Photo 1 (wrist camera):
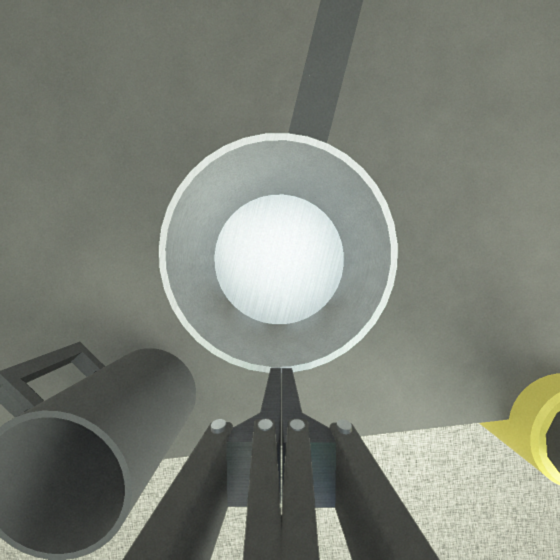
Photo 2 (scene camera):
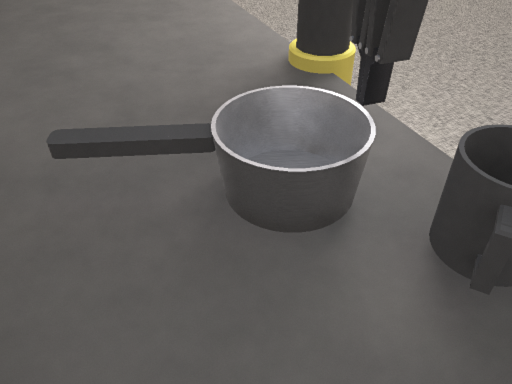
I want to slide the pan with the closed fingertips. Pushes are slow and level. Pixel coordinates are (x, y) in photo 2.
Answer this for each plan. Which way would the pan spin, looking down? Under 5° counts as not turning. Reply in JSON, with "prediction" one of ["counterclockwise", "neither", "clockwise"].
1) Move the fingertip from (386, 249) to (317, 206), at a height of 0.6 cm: {"prediction": "neither"}
